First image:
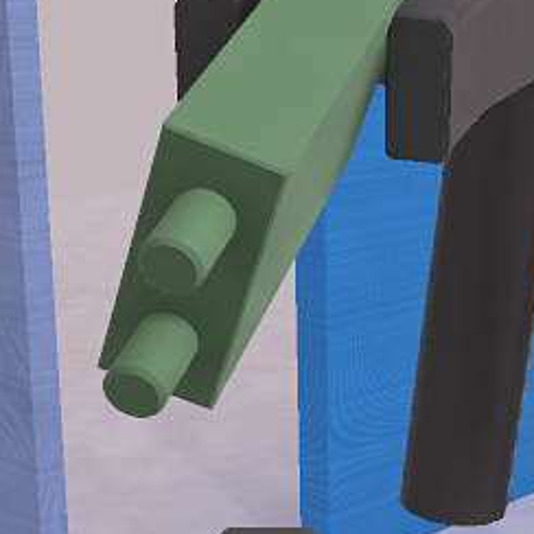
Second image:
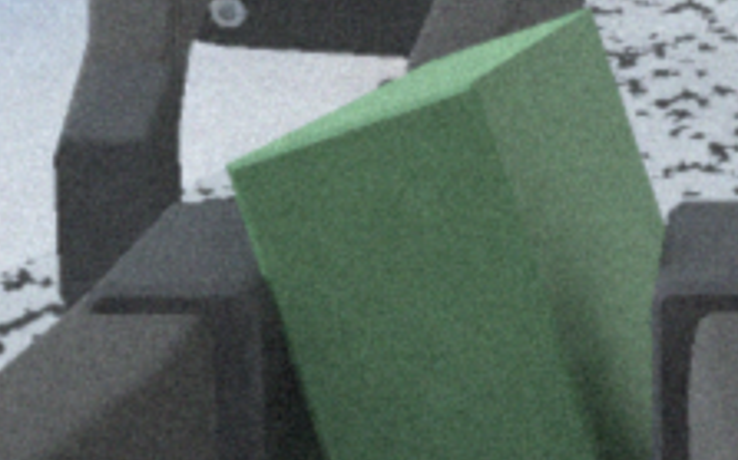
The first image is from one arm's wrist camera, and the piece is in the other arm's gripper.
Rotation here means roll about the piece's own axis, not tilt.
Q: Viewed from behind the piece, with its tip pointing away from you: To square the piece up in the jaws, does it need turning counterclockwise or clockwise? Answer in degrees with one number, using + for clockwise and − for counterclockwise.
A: 19

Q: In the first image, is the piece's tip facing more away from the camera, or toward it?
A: Toward
